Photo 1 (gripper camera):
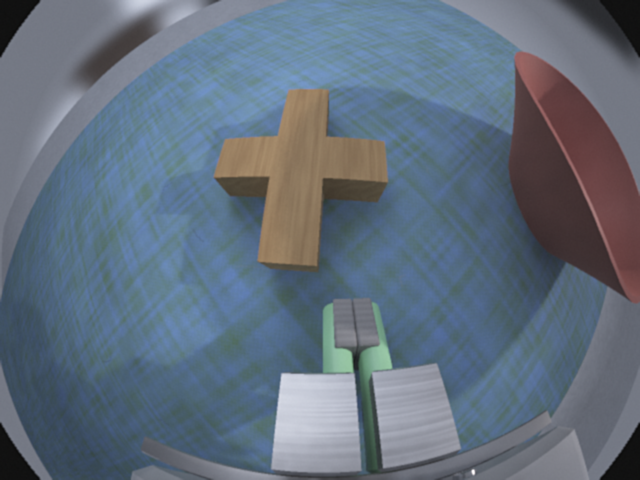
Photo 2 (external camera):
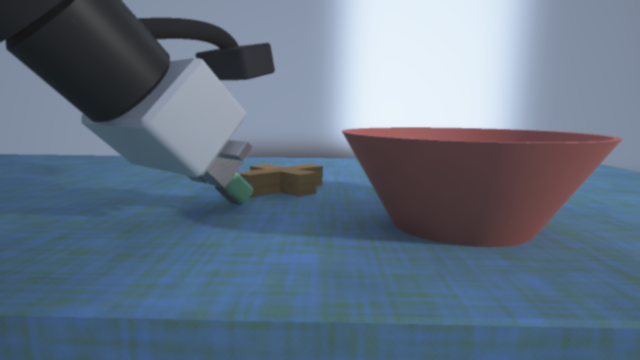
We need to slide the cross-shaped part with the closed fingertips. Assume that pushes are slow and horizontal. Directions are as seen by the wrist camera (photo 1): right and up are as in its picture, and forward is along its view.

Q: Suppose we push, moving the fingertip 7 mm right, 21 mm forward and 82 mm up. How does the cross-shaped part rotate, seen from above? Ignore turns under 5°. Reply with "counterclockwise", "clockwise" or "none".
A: counterclockwise

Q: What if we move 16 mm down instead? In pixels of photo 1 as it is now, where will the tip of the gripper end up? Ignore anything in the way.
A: (349, 349)
